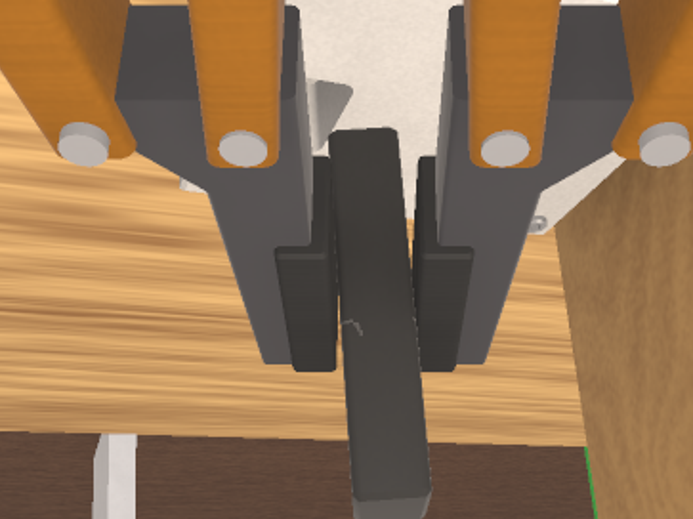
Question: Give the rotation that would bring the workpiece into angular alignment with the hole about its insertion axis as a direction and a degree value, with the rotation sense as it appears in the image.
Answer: clockwise 21 deg
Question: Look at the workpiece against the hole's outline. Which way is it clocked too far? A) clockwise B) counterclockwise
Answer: B
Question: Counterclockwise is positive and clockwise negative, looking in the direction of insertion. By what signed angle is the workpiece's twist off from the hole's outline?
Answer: +21°
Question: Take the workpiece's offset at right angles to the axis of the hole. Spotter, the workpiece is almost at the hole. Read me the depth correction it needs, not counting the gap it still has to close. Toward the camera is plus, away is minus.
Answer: -3.7 mm
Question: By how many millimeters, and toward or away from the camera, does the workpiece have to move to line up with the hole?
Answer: 3.7 mm away from the camera.
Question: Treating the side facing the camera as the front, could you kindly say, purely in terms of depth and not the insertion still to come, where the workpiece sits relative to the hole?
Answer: In front of it
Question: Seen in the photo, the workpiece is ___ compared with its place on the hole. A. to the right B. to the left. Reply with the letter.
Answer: A
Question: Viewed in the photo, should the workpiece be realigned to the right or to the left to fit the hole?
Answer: Left
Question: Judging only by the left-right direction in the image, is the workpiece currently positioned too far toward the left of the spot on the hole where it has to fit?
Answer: No
